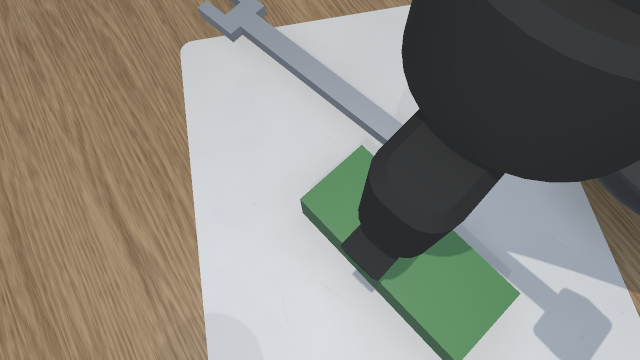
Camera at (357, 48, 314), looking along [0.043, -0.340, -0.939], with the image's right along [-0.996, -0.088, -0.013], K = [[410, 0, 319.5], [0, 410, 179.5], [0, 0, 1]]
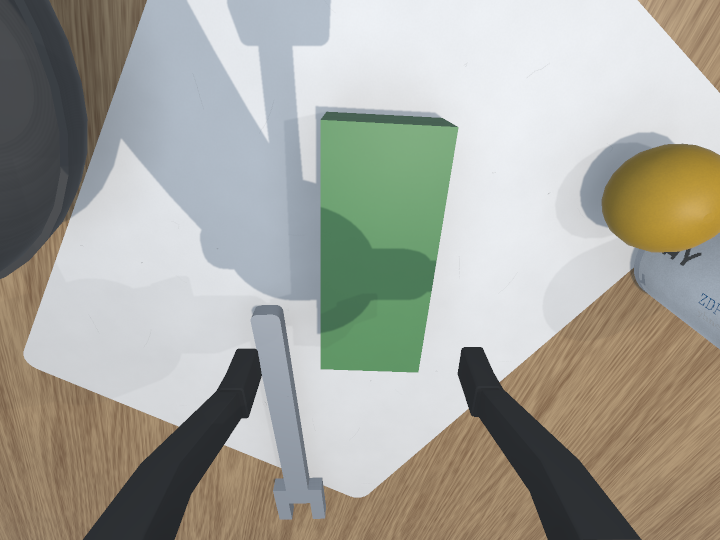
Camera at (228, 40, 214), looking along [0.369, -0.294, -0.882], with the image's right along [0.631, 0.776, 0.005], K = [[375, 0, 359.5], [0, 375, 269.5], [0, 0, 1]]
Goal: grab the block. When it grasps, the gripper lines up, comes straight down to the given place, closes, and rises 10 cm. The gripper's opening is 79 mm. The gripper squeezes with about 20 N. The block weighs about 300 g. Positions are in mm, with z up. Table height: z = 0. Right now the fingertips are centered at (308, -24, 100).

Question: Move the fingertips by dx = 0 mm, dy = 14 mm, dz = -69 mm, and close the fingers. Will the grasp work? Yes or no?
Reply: Yes

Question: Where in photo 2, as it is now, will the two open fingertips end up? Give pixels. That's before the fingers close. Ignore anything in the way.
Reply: (307, 263) and (450, 262)

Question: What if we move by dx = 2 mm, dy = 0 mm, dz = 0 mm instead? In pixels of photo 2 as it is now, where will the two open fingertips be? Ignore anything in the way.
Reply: (263, 365) and (461, 364)

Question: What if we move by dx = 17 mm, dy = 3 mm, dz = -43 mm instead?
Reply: (307, 321) and (461, 320)

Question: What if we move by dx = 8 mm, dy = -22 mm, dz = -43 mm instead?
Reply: (260, 336) and (411, 335)

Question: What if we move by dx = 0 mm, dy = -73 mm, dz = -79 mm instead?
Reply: (209, 332) and (332, 331)

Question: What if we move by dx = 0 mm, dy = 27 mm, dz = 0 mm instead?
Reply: (310, 327) and (520, 325)

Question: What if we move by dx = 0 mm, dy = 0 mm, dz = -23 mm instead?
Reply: (272, 327) and (446, 325)

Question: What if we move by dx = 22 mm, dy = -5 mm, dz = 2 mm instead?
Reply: (289, 403) and (478, 401)

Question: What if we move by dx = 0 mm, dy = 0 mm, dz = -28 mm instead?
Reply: (273, 321) and (444, 319)
